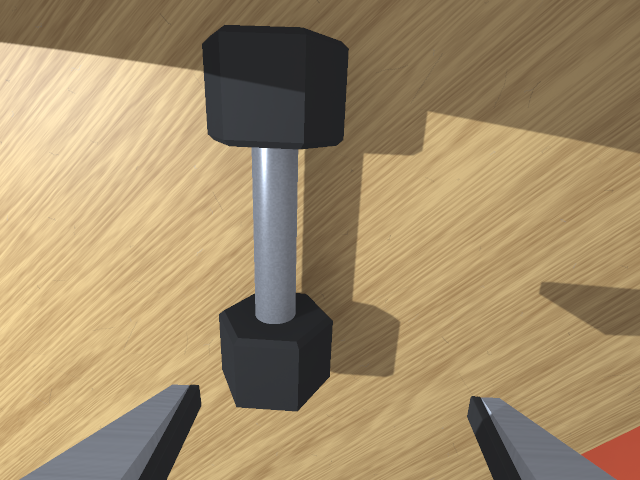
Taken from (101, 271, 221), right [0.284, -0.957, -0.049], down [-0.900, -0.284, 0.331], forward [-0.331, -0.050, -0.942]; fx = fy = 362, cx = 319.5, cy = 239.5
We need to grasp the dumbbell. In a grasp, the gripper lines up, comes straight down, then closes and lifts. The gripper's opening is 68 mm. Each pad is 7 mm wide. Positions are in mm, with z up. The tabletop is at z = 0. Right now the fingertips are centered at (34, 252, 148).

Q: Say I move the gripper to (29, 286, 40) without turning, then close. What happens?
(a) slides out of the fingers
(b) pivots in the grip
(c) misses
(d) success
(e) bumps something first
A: a

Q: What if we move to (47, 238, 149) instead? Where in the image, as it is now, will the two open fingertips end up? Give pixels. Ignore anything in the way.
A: (261, 373) and (544, 384)

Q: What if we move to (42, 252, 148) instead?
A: (206, 370) and (482, 380)
